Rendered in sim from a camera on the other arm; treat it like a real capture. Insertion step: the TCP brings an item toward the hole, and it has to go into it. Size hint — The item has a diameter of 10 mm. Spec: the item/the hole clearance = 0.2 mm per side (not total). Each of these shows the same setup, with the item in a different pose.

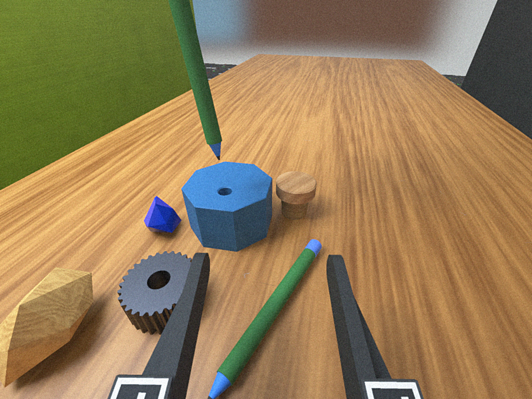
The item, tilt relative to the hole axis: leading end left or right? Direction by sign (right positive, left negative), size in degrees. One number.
6.5
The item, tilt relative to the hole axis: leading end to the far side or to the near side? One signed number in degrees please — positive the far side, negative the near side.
-7.5
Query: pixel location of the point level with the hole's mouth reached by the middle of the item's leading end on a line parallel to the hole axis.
(223, 195)
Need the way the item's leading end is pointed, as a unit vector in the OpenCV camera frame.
[0.14, 0.86, 0.50]

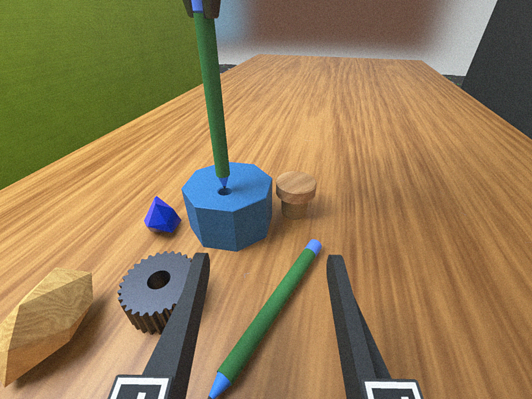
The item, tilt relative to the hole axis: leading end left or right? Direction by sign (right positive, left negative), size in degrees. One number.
0.0
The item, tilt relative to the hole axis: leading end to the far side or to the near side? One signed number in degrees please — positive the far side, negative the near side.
0.0
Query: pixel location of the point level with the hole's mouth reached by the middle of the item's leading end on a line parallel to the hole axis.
(225, 190)
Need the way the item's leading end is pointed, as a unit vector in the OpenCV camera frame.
[0.00, 0.81, 0.59]

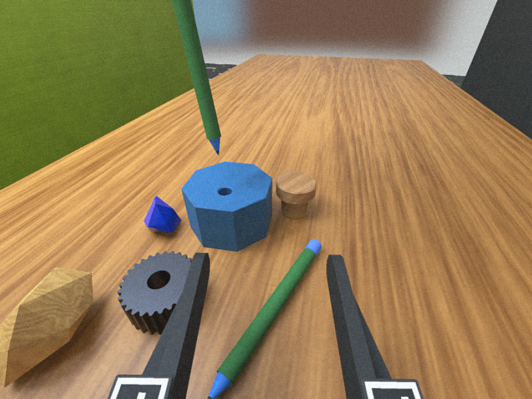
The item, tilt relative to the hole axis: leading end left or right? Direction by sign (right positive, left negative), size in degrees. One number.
6.0
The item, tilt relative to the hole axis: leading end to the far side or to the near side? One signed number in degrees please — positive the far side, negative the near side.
-10.3
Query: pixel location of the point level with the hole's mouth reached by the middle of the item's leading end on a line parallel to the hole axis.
(222, 184)
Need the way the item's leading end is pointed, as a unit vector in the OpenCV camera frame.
[0.14, 0.88, 0.46]

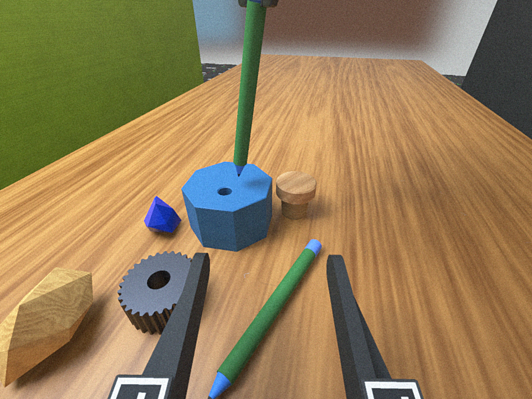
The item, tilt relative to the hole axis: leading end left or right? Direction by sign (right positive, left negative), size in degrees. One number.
-8.5
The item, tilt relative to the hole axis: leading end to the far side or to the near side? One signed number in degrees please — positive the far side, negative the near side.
4.0
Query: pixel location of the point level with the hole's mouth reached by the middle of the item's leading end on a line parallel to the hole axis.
(239, 184)
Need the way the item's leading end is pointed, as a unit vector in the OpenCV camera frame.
[-0.16, 0.77, 0.62]

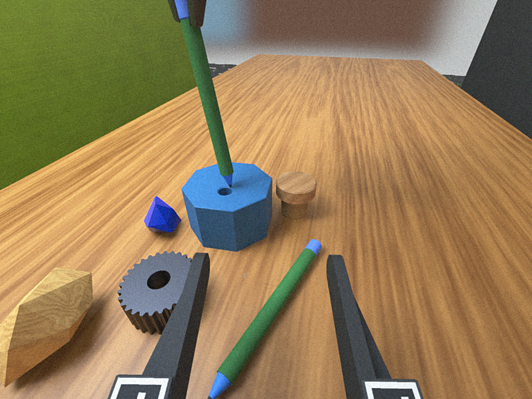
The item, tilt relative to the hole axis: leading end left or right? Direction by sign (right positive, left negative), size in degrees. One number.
7.0
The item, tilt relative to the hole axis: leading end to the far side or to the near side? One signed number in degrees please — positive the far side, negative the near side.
-7.4
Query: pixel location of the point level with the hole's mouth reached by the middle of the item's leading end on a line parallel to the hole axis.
(230, 187)
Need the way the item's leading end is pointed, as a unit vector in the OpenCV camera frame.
[0.14, 0.85, 0.50]

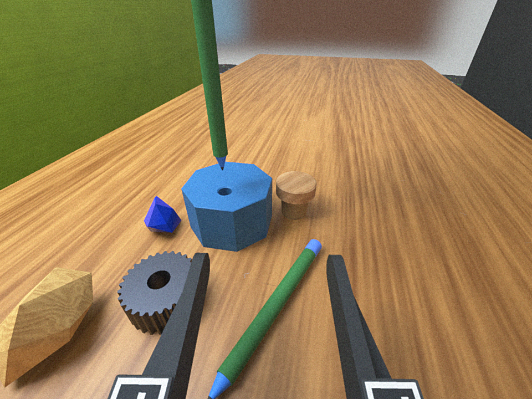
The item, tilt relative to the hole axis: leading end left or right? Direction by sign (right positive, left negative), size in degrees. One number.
0.1
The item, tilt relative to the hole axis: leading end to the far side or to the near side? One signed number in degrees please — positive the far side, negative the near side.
-0.2
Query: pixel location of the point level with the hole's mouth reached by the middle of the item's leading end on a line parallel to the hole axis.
(225, 190)
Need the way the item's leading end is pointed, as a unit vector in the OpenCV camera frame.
[0.00, 0.81, 0.59]

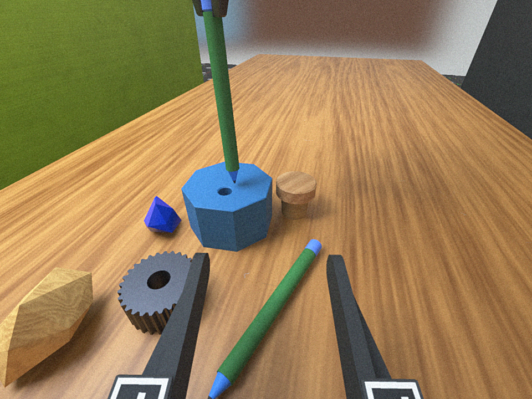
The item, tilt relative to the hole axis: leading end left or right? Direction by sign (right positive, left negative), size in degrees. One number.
1.9
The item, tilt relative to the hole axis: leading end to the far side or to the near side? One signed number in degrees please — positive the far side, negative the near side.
-3.8
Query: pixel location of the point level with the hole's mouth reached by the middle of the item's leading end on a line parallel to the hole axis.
(234, 185)
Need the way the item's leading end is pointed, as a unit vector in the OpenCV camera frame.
[0.04, 0.84, 0.54]

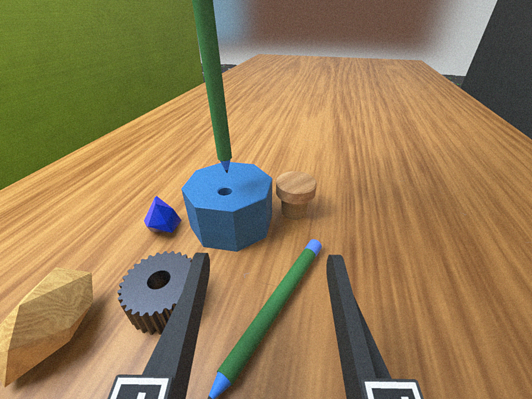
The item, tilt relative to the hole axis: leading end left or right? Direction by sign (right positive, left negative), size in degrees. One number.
1.6
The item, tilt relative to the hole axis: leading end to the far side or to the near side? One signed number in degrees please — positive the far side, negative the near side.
1.2
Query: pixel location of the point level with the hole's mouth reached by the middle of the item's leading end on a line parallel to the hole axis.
(228, 189)
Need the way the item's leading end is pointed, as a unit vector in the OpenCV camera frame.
[0.02, 0.79, 0.61]
